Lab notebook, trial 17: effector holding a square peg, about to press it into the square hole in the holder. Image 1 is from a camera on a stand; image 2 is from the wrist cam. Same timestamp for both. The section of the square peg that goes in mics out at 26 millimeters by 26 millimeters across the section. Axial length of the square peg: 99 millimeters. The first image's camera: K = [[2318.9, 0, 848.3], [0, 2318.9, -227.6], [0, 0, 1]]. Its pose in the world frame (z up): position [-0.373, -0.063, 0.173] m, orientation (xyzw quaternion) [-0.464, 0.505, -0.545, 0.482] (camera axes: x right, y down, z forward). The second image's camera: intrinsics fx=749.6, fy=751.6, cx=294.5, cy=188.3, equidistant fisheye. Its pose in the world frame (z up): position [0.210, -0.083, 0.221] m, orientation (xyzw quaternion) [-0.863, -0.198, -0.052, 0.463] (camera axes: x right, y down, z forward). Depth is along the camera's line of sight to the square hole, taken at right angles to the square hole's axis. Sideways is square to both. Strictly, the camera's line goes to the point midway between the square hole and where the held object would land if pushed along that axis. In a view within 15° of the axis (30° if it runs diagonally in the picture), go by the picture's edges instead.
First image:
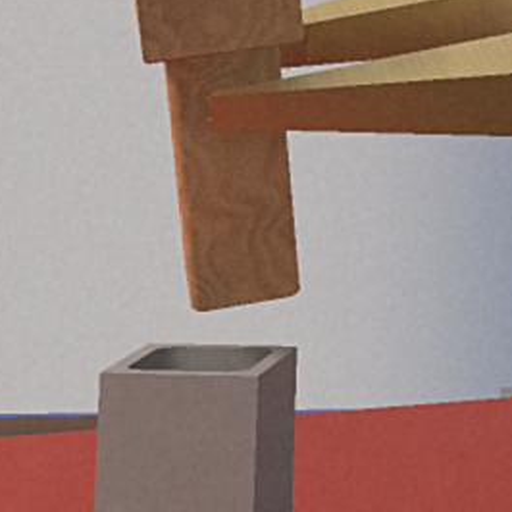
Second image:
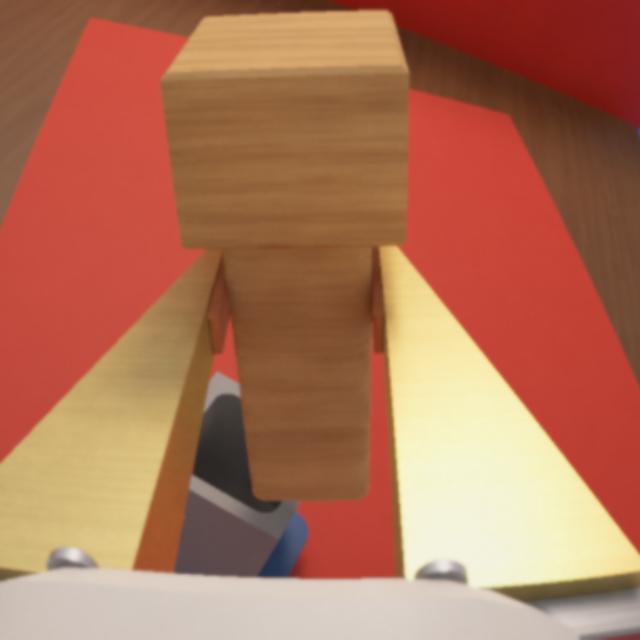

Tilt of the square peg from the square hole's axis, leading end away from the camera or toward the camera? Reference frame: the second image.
toward
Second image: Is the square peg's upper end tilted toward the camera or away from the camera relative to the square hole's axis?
away
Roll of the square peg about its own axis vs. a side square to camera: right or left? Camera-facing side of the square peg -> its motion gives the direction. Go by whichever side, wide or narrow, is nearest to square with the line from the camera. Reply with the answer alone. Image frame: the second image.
left
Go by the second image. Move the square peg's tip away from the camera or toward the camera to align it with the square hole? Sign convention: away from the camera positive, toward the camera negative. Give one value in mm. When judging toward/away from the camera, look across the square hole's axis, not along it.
6.0
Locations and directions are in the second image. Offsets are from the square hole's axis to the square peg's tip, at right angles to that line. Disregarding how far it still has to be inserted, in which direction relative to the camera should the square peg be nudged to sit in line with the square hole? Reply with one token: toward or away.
away
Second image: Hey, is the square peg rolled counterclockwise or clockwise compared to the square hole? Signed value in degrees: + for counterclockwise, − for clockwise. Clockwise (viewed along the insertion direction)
20
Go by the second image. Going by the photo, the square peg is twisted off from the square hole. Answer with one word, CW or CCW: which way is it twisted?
CCW
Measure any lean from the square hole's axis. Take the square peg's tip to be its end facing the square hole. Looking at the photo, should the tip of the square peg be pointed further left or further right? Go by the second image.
It should be pointed further left.
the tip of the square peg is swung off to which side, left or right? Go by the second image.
right
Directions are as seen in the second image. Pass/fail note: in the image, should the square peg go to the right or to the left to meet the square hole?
To the left
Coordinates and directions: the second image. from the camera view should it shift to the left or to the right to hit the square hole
to the left
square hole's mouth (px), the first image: (201, 359)
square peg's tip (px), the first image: (242, 280)
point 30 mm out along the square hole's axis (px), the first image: (206, 233)
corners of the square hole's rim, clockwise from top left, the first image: (122, 369), (160, 346), (277, 348), (245, 372)
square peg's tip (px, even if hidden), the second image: (312, 460)
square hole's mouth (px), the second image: (245, 450)
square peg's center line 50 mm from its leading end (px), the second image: (302, 284)
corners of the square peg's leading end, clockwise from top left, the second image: (263, 423), (364, 423), (366, 500), (254, 499)
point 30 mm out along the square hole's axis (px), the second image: (275, 380)
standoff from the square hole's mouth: 16.4 mm
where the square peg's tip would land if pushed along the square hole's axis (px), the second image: (293, 494)
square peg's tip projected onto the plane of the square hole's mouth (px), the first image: (240, 346)
